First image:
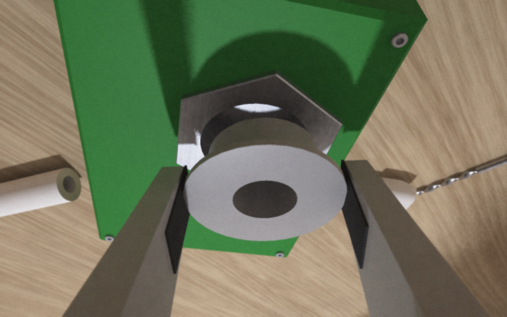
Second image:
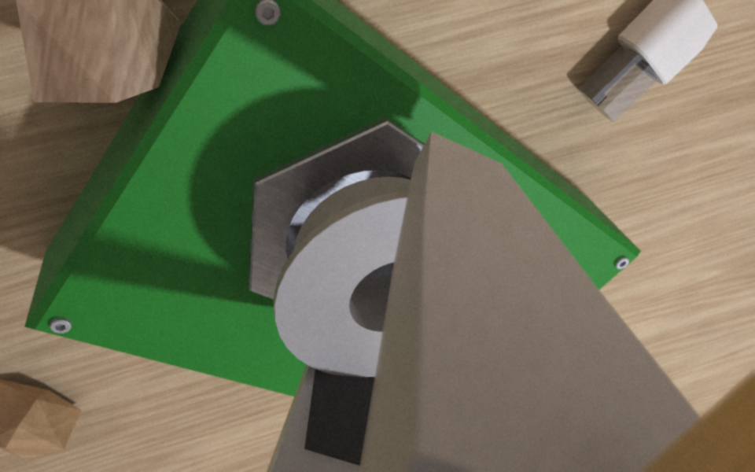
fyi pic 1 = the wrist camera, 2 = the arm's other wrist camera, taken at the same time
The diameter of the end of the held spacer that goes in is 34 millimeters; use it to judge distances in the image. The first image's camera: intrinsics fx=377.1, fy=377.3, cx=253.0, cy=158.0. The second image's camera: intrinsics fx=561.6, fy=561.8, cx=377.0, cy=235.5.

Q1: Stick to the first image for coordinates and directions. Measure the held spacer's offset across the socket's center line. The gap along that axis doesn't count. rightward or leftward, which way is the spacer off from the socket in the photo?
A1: rightward

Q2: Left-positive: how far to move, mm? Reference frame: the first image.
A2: 2.7 mm

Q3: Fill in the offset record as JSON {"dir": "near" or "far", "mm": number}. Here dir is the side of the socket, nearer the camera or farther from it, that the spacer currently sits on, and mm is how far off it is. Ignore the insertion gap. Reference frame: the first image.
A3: {"dir": "near", "mm": 0.8}

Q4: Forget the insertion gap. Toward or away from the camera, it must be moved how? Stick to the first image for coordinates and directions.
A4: Away from the camera
